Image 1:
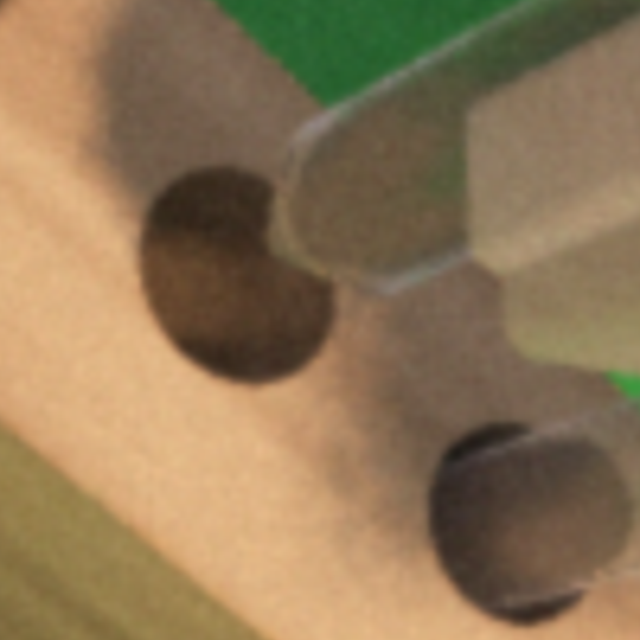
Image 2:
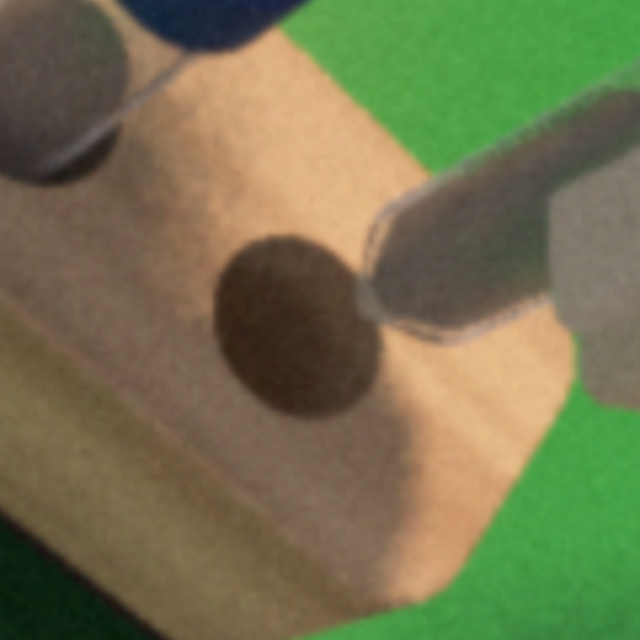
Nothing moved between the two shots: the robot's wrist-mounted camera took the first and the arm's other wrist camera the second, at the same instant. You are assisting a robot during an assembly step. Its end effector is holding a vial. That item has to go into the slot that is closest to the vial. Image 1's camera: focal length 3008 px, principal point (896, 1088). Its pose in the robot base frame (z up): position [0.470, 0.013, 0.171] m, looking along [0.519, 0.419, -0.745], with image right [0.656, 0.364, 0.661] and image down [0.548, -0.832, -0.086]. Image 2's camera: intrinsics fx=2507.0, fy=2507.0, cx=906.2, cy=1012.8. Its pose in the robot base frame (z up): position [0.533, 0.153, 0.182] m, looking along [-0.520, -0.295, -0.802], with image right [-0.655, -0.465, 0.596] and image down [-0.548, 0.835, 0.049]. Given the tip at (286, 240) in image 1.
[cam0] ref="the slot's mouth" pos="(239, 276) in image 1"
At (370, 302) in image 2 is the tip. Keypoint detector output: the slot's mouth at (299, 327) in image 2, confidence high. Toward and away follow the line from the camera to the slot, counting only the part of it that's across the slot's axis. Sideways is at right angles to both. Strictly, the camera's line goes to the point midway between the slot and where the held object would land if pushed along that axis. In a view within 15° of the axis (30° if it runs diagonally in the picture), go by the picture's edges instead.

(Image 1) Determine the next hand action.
Shift the vial 0.9 mm away from the camera. Then guide it straight in.
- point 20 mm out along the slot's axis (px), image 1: (453, 170)
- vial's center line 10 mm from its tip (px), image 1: (395, 185)
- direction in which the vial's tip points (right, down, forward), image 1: [-0.63, 0.02, 0.78]
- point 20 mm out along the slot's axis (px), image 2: (474, 236)
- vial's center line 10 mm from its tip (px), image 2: (460, 256)
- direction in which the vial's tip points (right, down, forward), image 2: [-0.63, 0.02, 0.78]
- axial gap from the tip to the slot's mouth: 6.7 mm
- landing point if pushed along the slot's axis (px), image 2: (315, 330)
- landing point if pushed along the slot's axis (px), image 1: (220, 273)
